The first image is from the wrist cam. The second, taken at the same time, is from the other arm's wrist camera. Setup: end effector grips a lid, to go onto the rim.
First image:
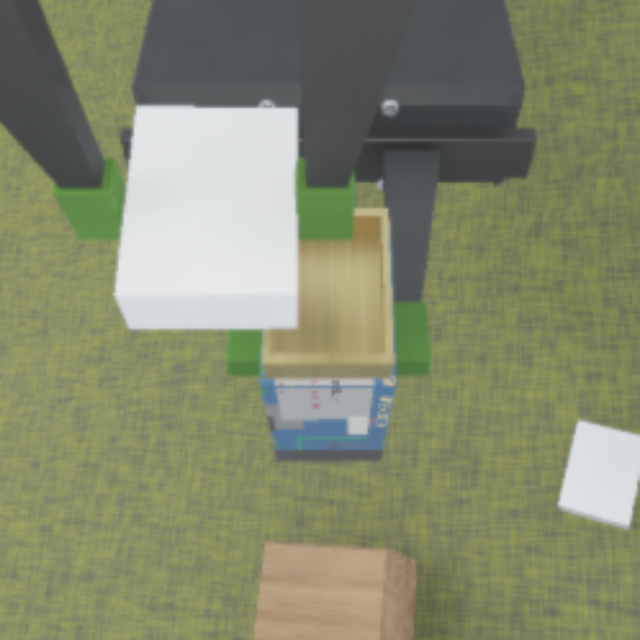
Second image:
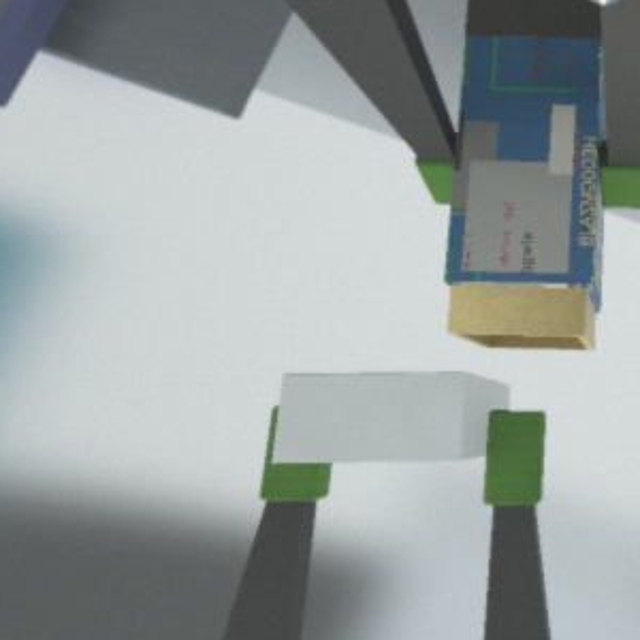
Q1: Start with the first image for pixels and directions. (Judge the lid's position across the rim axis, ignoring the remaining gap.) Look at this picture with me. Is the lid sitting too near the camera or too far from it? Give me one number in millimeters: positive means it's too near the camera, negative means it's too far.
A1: -9.2 mm
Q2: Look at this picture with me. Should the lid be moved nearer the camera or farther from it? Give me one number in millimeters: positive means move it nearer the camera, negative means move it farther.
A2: +9.2 mm
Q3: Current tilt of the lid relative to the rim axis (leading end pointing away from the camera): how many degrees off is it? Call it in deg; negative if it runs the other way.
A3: -1
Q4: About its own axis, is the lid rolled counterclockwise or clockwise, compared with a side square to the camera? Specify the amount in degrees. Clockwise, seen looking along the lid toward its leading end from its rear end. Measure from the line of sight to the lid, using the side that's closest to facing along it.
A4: Clockwise, 11°
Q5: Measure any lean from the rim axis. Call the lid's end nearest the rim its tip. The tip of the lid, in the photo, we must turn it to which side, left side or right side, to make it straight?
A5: right
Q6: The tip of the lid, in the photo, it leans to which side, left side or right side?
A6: left
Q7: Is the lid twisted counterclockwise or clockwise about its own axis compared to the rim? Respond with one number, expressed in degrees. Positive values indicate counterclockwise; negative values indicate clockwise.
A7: +1
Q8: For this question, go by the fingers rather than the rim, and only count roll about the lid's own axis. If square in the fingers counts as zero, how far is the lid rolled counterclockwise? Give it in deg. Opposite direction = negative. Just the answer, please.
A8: +1
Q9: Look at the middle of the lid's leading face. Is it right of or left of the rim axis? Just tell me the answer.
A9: Left
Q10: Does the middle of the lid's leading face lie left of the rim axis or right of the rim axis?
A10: Left
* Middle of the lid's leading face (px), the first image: (218, 235)
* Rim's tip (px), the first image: (328, 282)
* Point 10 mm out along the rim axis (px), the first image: (328, 258)
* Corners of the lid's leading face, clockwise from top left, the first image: (148, 151), (296, 151), (297, 328), (130, 329)
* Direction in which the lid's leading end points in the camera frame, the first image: [-0.04, 0.48, 0.87]
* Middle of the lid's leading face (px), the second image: (412, 379)
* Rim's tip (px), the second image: (529, 342)
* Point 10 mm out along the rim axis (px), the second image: (526, 392)
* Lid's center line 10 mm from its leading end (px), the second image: (408, 433)
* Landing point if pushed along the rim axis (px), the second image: (416, 337)
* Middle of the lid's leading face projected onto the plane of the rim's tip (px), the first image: (223, 254)
